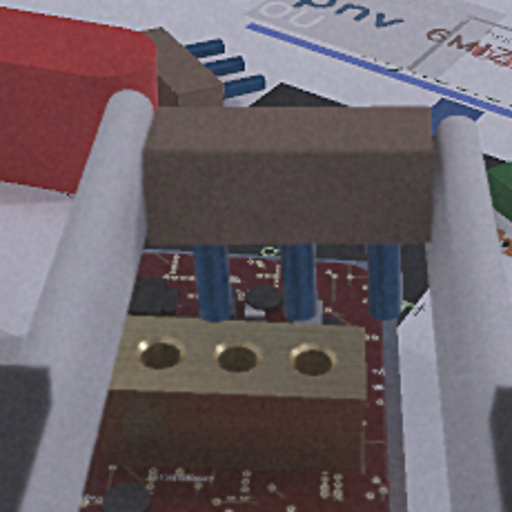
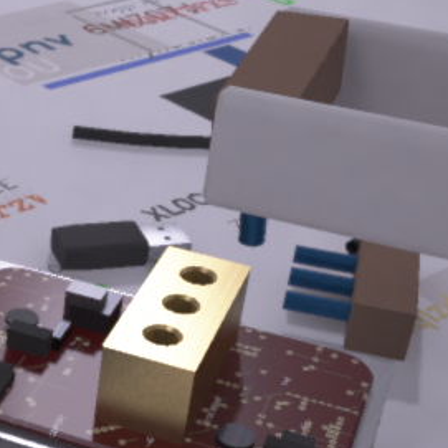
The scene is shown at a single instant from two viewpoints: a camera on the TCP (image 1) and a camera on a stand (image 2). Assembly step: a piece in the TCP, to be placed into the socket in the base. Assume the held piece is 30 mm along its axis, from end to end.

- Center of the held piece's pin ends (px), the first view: (300, 311)
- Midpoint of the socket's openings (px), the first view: (237, 356)
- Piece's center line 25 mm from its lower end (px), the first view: (292, 159)
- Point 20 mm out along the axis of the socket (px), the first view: (242, 257)
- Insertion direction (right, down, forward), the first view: [-0.13, 0.84, 0.53]
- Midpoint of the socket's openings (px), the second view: (181, 304)
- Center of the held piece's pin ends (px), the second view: (270, 205)
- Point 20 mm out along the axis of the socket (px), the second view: (196, 210)
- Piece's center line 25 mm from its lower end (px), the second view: (282, 82)
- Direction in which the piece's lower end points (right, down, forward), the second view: [0.07, 0.80, 0.60]
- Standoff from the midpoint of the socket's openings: 20 mm
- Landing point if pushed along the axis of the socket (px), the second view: (252, 297)
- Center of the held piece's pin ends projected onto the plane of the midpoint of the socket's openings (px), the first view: (292, 410)
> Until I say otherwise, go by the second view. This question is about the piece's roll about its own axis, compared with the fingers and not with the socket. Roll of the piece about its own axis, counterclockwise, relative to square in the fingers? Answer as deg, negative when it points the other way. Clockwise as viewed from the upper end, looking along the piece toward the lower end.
-2.5
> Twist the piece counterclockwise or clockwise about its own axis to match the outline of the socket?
Counterclockwise
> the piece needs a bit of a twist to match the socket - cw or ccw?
ccw
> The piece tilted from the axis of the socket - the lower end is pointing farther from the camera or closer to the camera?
Farther
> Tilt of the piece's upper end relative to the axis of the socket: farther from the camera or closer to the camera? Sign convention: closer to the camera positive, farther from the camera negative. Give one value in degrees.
+5.5
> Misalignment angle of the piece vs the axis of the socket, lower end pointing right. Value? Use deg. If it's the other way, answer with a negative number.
+5.0
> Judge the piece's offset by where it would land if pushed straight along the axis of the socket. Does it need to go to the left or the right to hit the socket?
left
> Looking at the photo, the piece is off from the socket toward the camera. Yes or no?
No
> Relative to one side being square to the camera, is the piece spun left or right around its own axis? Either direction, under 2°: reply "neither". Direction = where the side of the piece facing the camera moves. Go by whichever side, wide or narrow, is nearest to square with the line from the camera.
Left
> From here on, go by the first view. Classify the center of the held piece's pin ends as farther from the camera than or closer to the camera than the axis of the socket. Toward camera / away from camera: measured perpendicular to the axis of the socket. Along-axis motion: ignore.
Closer
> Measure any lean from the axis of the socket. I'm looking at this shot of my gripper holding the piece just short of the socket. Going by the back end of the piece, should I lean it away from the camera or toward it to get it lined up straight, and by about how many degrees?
Toward the camera, 4.1°
